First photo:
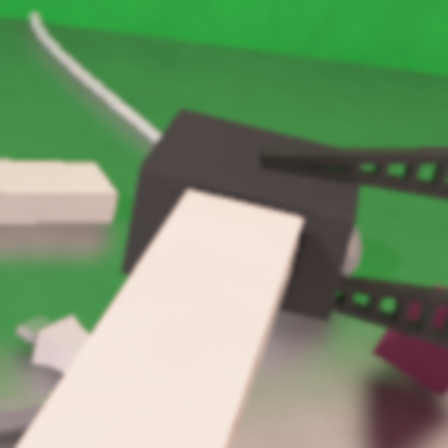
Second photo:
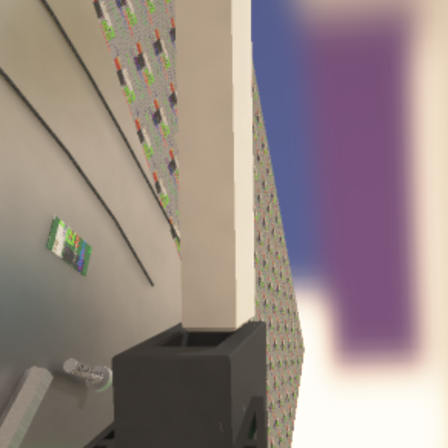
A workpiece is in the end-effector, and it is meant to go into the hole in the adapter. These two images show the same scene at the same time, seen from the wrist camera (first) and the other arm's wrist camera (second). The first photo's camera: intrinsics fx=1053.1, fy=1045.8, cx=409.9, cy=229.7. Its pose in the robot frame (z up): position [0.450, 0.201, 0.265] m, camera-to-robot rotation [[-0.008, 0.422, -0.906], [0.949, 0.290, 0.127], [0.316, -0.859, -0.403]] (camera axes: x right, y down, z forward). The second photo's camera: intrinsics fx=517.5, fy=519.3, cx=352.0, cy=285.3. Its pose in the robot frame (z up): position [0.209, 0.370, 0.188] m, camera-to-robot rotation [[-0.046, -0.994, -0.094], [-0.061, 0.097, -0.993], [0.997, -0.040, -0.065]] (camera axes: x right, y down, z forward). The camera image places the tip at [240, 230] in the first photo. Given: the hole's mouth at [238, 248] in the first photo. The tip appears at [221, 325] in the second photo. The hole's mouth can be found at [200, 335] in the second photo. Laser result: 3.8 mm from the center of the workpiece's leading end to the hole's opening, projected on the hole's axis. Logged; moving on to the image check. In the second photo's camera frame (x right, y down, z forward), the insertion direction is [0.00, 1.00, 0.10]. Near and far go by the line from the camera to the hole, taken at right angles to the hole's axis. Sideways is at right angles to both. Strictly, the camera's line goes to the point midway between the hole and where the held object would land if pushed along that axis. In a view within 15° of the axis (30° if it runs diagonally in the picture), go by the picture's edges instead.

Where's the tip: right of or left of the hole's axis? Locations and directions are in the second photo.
Right
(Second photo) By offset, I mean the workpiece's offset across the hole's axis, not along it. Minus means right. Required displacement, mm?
7 mm
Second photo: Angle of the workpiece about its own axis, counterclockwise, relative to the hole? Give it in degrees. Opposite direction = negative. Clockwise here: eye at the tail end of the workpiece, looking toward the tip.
0
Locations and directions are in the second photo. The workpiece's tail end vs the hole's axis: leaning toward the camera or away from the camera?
Away
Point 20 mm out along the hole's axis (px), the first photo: [227, 277]
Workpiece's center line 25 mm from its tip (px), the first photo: [223, 265]
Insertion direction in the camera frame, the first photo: [-0.01, -0.38, 0.92]
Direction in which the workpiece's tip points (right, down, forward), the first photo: [0.03, -0.38, 0.93]
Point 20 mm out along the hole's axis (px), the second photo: [198, 278]
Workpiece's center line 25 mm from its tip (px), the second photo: [220, 253]
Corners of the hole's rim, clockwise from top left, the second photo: [155, 346], [188, 327], [238, 327], [214, 346]
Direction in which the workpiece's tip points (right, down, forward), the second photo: [0.00, 1.00, 0.06]
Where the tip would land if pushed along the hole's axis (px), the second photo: [222, 335]
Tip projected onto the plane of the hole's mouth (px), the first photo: [242, 225]
